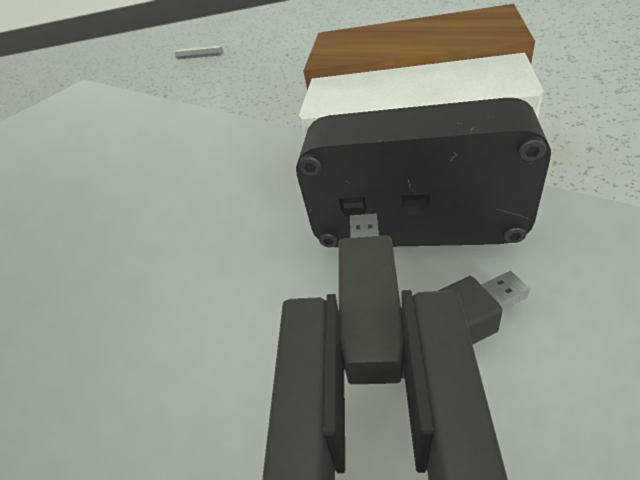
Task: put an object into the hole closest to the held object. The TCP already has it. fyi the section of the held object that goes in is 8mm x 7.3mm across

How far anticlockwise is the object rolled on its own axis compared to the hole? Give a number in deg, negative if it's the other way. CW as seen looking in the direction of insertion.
-4
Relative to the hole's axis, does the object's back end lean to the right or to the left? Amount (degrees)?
7° right
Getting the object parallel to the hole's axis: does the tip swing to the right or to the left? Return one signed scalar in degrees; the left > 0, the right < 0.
-7
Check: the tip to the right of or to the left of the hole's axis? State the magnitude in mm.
3.9 mm right
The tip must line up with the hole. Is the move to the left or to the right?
Left
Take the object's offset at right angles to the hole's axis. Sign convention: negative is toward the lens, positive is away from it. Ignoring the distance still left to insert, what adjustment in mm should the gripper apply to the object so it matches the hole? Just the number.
1.3
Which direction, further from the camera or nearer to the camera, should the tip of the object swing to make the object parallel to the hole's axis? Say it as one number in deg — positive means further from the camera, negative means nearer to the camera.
-1
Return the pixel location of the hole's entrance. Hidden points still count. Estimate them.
(353, 207)
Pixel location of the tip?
(363, 222)
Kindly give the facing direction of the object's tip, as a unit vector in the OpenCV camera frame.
[0.03, -0.71, 0.71]
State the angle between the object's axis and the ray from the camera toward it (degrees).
43
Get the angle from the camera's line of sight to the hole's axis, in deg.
41
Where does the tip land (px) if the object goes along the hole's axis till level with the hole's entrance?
(365, 205)
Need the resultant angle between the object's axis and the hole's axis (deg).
7
